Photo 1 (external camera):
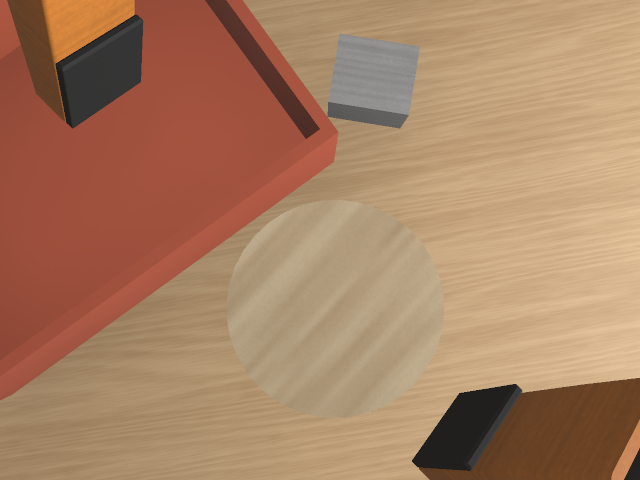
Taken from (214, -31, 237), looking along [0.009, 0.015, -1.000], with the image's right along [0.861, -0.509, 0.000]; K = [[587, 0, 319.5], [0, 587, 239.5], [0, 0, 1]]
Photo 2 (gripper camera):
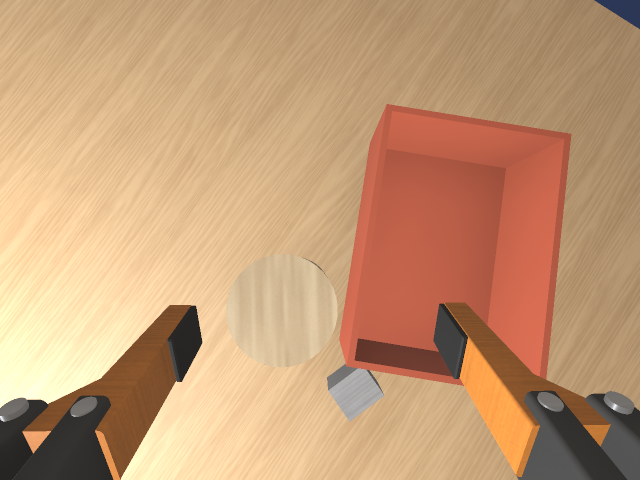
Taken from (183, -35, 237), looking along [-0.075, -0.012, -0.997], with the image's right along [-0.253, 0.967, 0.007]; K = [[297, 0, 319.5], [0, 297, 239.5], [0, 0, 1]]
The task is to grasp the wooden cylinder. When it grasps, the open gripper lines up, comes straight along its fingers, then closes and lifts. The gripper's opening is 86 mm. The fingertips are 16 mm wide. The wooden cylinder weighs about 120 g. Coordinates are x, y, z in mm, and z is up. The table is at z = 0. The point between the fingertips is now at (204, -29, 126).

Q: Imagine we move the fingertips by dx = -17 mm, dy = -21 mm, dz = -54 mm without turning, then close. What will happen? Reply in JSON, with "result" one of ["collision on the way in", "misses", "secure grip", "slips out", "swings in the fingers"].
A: {"result": "secure grip"}

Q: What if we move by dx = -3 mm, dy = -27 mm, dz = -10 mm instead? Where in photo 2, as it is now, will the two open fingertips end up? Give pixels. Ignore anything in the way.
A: (147, 295) and (362, 293)

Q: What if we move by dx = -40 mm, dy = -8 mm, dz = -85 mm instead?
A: (257, 234) and (387, 233)

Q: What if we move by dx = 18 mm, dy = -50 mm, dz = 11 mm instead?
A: (22, 344) and (287, 342)
